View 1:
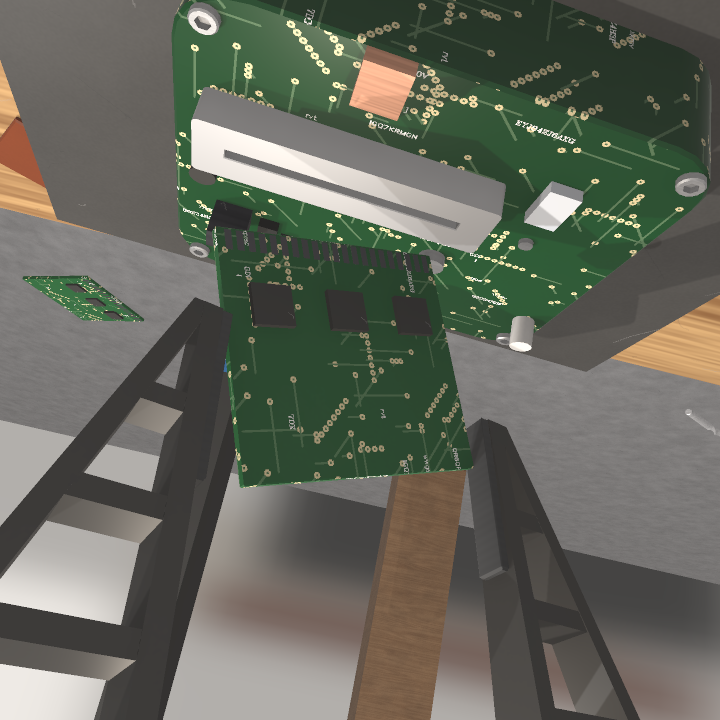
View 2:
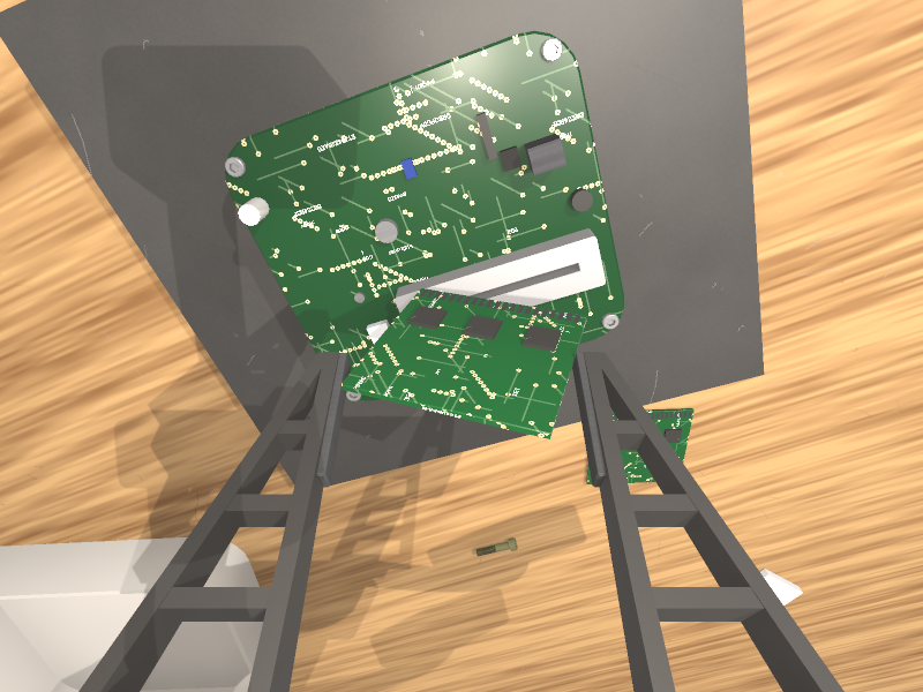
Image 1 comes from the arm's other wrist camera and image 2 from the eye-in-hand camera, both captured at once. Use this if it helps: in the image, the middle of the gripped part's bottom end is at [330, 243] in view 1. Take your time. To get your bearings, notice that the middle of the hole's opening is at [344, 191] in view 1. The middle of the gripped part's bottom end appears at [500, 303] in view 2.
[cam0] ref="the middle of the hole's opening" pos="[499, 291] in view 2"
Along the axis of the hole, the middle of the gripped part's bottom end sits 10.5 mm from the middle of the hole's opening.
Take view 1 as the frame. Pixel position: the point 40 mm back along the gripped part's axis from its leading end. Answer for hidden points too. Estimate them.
[367, 465]

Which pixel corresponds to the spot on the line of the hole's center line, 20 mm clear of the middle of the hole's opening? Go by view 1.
[320, 286]

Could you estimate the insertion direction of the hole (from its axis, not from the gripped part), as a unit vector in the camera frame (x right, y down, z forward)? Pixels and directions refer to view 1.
[0.20, -0.91, 0.37]

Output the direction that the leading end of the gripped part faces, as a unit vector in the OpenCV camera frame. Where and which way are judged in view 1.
[-0.16, -0.94, 0.29]

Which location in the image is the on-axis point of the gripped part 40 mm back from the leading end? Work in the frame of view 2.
[442, 404]

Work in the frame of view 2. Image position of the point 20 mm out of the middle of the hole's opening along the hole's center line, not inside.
[504, 324]

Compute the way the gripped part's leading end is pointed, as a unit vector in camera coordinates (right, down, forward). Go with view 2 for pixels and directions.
[0.34, -0.56, 0.76]

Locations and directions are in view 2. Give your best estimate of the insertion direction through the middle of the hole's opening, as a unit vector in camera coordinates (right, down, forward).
[0.00, -0.49, 0.87]

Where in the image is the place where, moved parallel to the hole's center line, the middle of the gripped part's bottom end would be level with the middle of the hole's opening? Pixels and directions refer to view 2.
[497, 287]

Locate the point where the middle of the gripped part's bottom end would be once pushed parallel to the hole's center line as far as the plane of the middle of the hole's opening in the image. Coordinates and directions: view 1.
[342, 195]

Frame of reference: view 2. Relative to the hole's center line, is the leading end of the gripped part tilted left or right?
right

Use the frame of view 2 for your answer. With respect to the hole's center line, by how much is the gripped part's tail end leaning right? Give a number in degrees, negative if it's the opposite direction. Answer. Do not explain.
-20.8

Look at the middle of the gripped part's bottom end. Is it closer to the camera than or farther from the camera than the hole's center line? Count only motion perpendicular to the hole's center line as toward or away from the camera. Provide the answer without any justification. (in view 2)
closer

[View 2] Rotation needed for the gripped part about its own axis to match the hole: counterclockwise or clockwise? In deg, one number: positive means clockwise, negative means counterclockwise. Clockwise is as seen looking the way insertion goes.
-18.3

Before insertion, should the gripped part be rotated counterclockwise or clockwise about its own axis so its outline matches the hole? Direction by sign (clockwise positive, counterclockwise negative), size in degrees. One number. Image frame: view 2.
-18.3

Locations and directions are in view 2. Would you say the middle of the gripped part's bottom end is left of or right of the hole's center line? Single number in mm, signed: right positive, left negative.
0

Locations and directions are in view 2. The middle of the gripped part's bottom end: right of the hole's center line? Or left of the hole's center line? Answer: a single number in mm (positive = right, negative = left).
0

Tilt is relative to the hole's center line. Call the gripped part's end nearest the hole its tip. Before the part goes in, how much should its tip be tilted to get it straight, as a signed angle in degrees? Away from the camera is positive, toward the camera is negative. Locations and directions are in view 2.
+3.3°

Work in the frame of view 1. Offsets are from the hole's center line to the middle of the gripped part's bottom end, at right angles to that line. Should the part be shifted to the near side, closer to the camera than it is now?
Yes

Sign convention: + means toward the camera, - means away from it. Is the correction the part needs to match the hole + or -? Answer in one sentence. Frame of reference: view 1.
The correction is +.

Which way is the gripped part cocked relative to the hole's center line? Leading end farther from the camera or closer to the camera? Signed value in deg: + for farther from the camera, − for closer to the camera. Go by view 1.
-1.3
